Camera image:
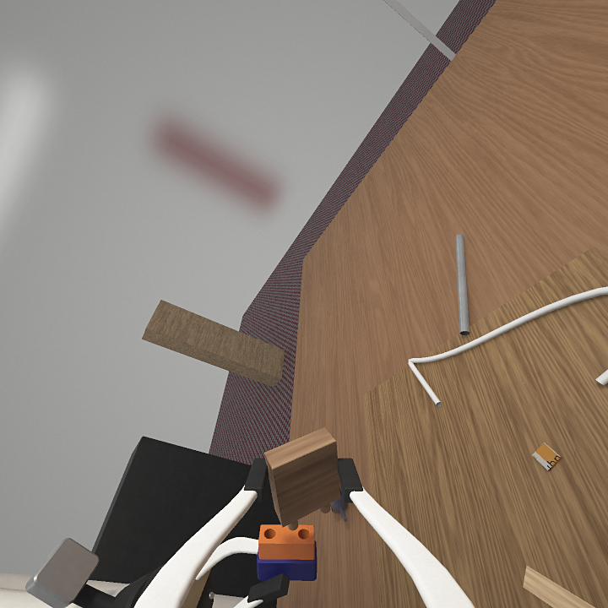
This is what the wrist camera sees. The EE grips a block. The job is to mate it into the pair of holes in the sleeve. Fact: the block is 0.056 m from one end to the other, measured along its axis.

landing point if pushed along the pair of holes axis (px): (309, 543)
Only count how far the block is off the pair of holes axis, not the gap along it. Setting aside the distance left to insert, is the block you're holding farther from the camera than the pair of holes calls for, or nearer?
Nearer
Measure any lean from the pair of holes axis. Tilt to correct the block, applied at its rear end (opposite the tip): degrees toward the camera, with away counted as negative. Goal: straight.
-9°
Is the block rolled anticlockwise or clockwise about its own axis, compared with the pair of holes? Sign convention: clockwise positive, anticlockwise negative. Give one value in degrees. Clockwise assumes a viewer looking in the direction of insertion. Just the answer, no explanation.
-25
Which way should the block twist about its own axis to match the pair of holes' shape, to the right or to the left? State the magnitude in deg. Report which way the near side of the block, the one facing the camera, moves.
25° left
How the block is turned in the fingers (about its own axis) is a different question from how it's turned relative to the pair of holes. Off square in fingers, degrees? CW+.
-25°
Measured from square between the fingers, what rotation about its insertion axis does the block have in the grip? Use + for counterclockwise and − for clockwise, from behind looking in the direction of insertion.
25°
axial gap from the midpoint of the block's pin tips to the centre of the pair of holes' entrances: 19.3 mm
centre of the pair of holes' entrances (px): (286, 533)
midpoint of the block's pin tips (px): (309, 517)
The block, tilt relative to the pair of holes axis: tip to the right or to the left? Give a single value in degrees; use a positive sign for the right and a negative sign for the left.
6
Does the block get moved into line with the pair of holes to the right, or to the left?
left
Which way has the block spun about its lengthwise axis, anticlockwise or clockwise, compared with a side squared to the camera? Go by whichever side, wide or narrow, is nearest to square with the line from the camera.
anticlockwise
